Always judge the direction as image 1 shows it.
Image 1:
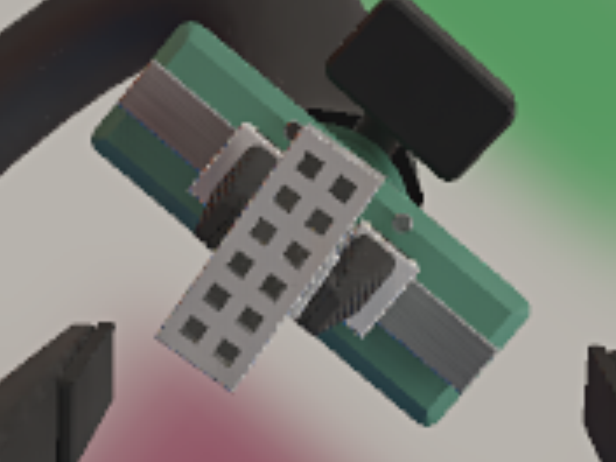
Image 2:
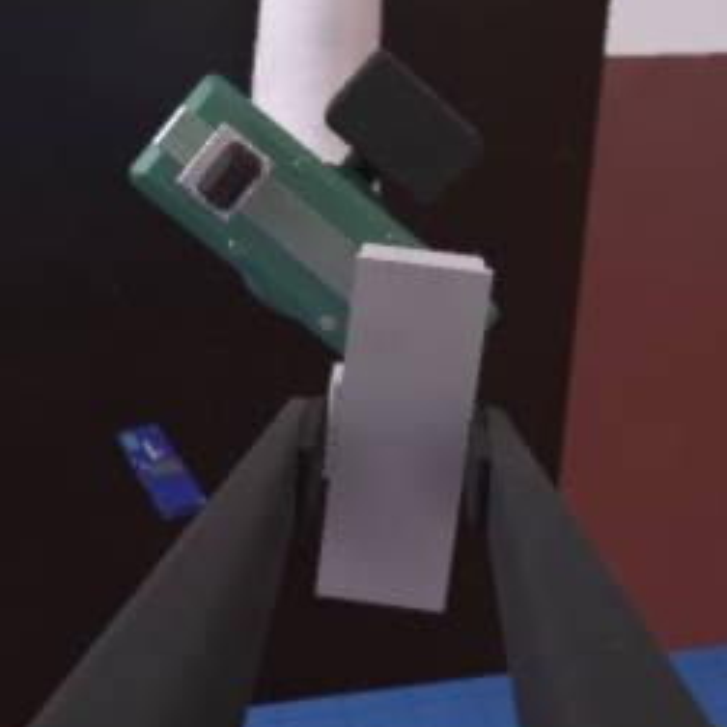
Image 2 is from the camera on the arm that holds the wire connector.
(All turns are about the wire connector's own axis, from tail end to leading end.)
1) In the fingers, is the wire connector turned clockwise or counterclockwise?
counterclockwise
